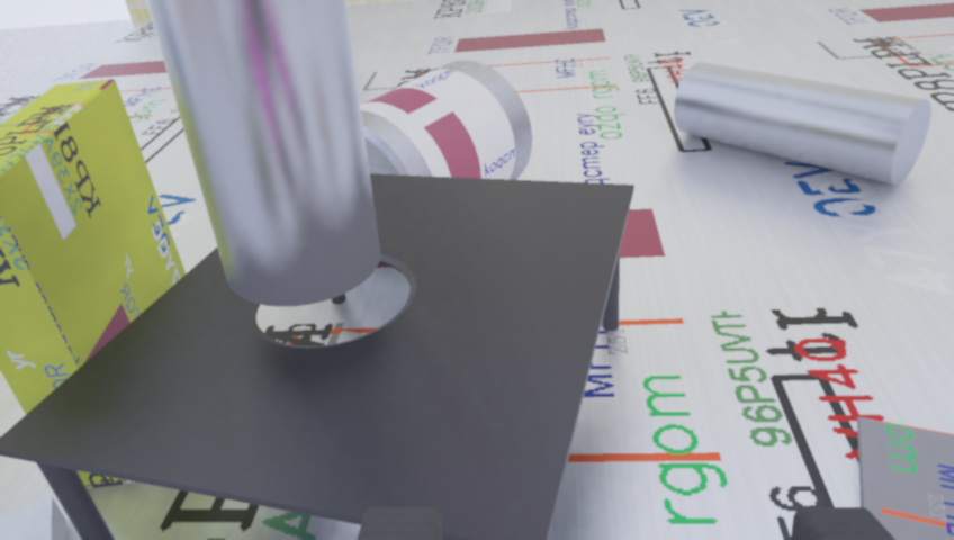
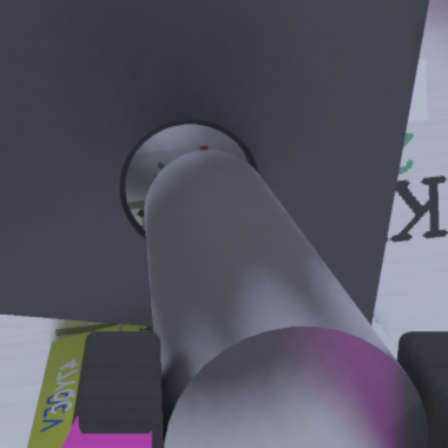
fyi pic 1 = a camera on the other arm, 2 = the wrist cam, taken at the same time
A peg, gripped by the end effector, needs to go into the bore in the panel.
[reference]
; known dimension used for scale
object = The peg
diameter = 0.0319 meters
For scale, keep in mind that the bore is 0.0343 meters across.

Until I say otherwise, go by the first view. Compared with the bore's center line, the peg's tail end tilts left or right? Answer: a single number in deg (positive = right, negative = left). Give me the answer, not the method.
2
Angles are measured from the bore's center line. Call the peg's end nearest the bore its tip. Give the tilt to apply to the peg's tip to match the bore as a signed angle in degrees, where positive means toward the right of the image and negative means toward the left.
+2°
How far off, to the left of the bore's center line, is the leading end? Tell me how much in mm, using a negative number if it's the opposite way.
4.0
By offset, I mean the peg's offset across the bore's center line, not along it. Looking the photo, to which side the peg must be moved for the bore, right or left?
Right
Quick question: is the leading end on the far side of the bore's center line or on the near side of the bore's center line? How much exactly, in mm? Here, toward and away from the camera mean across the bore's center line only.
Near side, 2.1 mm
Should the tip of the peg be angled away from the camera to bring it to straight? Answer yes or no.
no
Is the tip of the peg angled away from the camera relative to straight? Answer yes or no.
yes
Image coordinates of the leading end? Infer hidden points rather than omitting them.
x=304, y=261
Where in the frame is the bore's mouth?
x=333, y=295
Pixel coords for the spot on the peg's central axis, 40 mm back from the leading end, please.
x=265, y=75
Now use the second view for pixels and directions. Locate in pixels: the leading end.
x=207, y=212
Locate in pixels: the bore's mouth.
x=189, y=187
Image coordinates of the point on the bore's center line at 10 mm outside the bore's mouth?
x=192, y=201
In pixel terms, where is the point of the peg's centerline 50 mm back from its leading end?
x=240, y=298
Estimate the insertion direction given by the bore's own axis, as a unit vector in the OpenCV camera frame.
[-0.01, -0.21, 0.98]
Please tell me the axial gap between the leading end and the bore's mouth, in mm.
11.2 mm
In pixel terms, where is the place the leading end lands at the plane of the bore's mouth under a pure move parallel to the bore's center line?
x=203, y=196
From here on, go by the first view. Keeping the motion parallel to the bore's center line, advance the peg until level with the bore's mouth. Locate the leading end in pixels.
x=316, y=304
